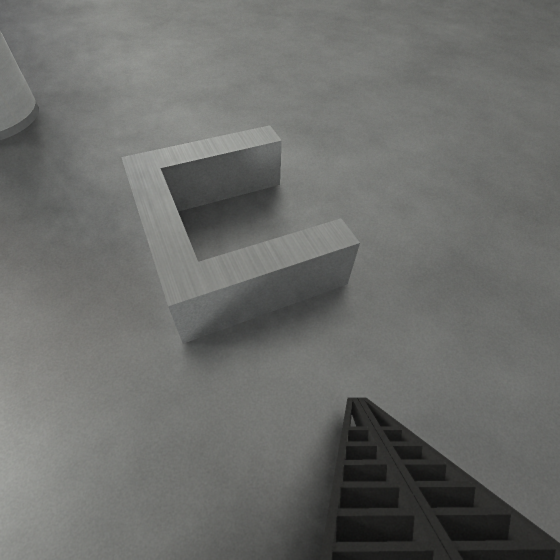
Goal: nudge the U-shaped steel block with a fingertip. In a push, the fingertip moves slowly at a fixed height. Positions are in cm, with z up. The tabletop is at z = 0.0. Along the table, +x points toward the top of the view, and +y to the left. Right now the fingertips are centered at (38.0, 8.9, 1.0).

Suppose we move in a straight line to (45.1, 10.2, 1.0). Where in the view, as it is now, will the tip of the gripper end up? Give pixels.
(307, 247)

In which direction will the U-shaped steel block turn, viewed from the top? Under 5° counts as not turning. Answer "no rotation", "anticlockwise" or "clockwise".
anticlockwise
